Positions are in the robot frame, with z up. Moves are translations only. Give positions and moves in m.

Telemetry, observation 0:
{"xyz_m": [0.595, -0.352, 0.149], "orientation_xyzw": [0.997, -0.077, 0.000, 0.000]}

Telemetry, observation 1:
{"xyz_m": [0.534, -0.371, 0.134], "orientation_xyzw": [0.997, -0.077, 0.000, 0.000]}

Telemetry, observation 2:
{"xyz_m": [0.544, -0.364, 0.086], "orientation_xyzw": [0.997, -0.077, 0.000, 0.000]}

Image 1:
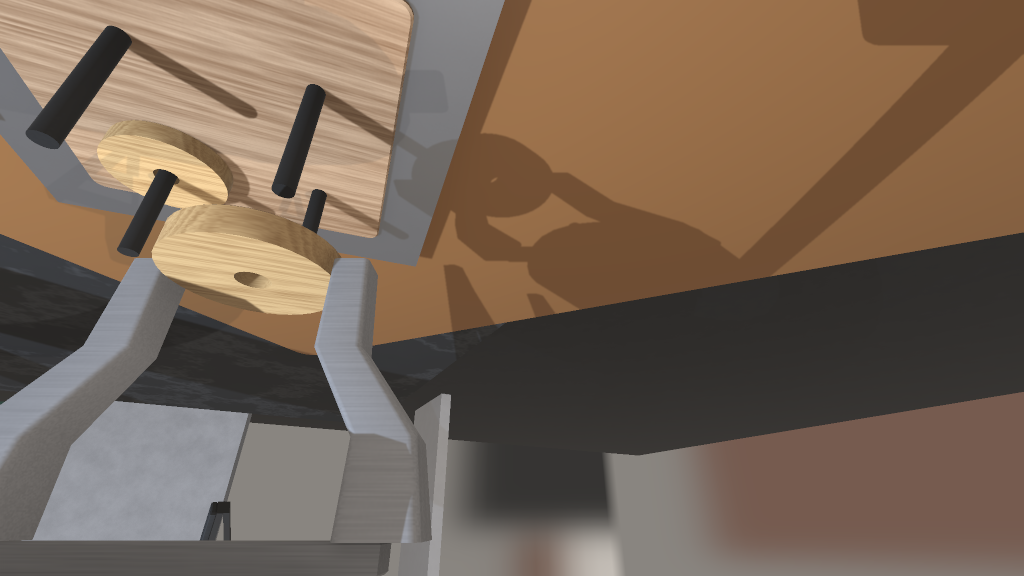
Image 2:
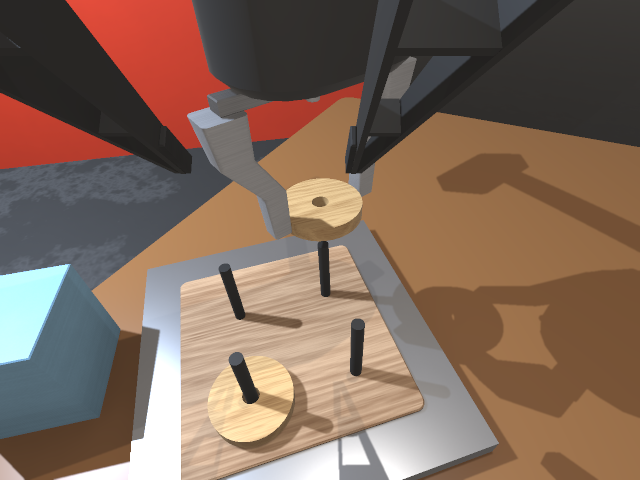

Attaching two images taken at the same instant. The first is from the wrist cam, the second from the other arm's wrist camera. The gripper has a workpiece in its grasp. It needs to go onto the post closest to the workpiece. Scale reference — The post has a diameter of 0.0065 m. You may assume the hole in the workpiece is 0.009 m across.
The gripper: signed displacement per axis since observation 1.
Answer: [0.010, 0.007, -0.048]
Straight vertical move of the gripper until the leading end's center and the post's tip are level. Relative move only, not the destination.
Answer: [0.000, 0.000, -0.023]
